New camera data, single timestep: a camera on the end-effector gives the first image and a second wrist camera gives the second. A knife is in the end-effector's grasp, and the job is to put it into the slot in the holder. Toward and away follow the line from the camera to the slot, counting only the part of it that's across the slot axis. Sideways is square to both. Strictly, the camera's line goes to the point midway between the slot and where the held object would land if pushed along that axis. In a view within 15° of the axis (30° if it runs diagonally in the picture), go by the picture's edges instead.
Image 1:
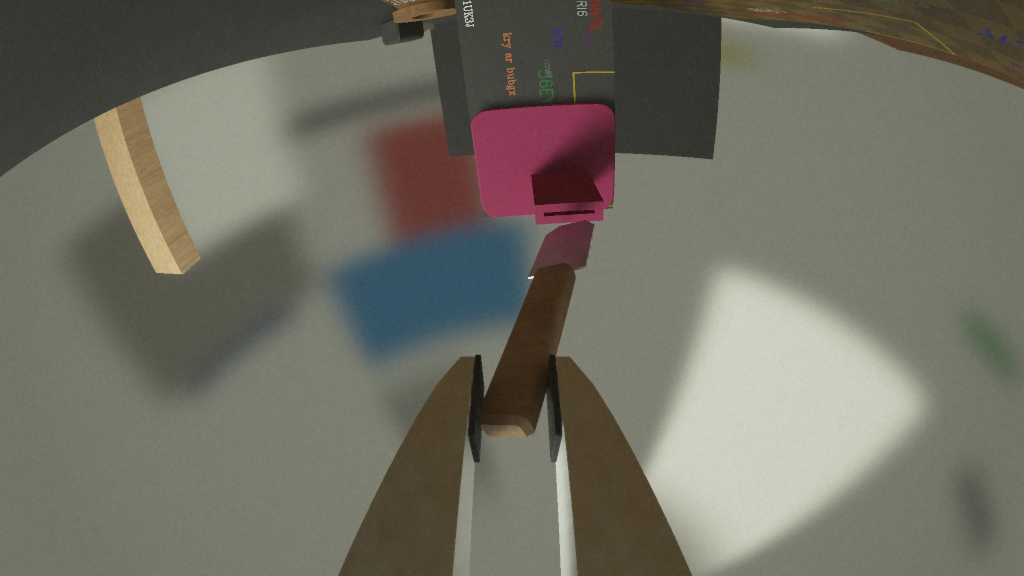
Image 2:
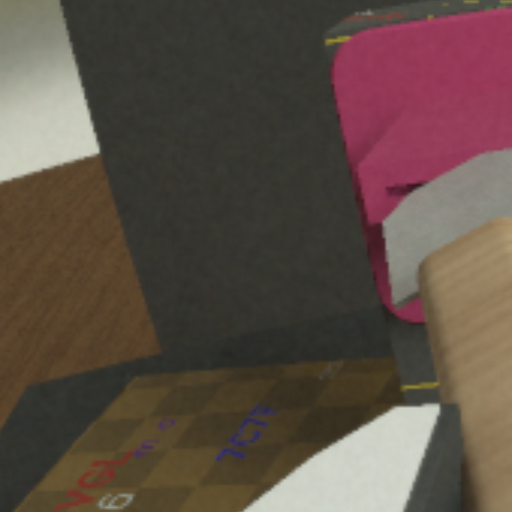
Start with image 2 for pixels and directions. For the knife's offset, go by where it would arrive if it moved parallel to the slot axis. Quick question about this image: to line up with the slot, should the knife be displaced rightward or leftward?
It should be displaced rightward.
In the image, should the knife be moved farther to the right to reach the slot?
Yes
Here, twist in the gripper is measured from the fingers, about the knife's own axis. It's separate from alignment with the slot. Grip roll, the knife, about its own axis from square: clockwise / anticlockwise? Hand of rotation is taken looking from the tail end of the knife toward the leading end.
anticlockwise
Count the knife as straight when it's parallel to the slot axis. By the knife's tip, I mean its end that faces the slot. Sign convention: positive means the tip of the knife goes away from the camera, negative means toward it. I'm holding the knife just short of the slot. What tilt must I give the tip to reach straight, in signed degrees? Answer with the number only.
-9.5
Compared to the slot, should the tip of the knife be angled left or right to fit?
Right.
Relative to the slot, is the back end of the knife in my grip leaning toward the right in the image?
Yes
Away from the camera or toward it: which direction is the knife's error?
Toward the camera.
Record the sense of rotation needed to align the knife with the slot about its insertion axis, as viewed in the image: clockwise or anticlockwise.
clockwise
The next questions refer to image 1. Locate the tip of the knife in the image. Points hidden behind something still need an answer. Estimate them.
(572,223)
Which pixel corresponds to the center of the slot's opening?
(569,212)
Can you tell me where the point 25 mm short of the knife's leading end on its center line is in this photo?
(564,247)
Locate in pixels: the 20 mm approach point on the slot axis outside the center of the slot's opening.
(574,230)
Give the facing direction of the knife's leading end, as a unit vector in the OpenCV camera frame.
[0.27, -0.59, 0.76]
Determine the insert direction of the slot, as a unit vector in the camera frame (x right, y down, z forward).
[0.00, -0.60, 0.80]
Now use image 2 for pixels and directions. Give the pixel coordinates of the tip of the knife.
(446,174)
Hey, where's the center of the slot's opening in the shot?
(457,183)
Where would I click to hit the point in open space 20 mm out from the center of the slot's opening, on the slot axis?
(437,221)
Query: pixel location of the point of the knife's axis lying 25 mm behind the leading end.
(460,217)
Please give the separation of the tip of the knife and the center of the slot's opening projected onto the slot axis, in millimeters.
5.4
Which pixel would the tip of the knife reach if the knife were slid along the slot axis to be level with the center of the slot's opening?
(451,165)
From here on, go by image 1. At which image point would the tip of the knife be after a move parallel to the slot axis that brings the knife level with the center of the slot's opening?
(570,218)
